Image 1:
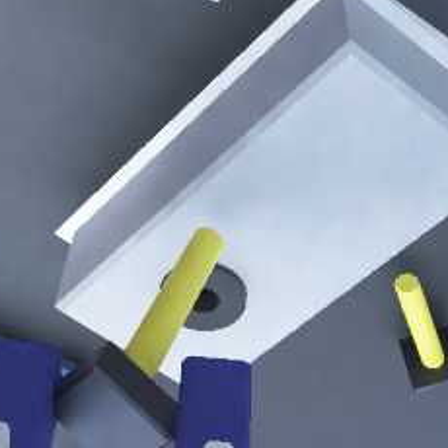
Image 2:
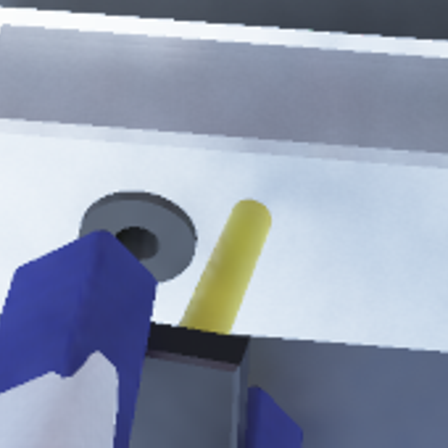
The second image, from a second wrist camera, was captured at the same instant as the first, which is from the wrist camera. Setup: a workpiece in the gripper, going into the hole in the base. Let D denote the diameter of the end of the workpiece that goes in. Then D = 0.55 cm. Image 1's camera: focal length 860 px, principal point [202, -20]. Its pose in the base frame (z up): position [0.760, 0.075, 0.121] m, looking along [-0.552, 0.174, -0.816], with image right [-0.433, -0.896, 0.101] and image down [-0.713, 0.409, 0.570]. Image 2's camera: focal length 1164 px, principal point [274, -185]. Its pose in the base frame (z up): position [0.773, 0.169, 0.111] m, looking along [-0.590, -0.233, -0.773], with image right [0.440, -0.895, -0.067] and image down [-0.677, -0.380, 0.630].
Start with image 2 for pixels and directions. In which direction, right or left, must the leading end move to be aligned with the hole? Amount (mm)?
left, 14 mm

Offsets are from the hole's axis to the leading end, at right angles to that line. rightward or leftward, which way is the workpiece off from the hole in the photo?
rightward

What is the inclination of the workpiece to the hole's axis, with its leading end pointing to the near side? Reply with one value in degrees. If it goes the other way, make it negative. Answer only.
-15

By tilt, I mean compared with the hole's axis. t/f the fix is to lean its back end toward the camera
false

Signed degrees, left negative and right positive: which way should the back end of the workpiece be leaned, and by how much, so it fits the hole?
+10°

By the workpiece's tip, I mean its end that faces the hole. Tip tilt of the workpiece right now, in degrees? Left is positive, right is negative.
-10°

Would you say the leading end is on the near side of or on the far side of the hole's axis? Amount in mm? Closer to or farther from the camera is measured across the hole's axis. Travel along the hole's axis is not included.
near side, 13 mm

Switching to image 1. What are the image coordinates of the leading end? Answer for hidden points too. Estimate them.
[209, 239]

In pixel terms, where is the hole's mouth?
[202, 300]

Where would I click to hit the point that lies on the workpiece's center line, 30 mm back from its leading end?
[131, 376]

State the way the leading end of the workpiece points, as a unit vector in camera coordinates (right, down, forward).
[0.37, -0.38, 0.85]

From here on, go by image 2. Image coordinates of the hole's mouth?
[136, 243]

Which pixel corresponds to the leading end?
[251, 217]

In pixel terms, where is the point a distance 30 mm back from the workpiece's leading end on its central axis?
[188, 366]

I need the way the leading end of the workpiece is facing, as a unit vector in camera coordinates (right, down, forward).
[0.20, -0.18, 0.96]

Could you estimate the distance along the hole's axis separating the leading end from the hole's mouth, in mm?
4 mm

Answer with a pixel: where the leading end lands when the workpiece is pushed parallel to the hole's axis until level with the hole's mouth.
[254, 192]

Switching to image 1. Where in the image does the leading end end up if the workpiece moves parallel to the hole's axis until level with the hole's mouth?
[210, 221]
